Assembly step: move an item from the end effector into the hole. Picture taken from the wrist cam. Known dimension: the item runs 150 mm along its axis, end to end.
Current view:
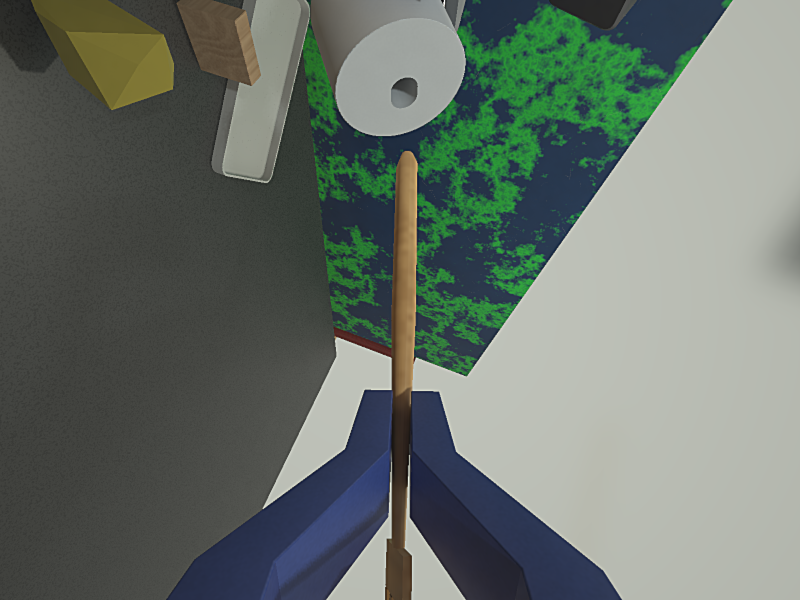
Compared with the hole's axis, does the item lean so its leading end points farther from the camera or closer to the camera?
farther
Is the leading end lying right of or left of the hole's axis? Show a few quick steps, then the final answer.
Leading end at (406,156), hole at (404,93)
Gap along the axis ≈ 25.3 mm
Pushed straight in, it lands at (385,99)
Its miss has a component of 19.8 px left
Scale that way ≈ 2.91 px/mm
Offset = 19.8 / 2.91 = 6.8 mm
Answer: left
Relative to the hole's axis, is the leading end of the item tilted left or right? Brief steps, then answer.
Leading end at (406,156)
50 mm back along its center line: (403,298)
If it were straight, that would be at (457,292)
The difference has a component of 51.1 px left
At about 3.46 px/mm, that's 51.1 / 3.46 = 14.8 mm
Its rear end leans asin(14.8 / 50) = 17° that way, so its leading end points right
Answer: right
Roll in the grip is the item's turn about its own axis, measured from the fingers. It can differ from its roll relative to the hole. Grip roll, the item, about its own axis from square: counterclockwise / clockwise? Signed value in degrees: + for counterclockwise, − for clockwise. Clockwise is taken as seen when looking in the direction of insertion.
-13
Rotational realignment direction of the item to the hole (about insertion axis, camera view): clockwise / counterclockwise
counterclockwise
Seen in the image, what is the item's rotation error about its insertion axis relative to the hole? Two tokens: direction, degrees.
clockwise 13
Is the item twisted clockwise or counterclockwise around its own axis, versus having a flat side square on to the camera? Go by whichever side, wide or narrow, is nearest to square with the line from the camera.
clockwise
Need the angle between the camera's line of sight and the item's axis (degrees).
50
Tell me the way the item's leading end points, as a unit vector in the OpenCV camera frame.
[0.02, -0.94, 0.35]
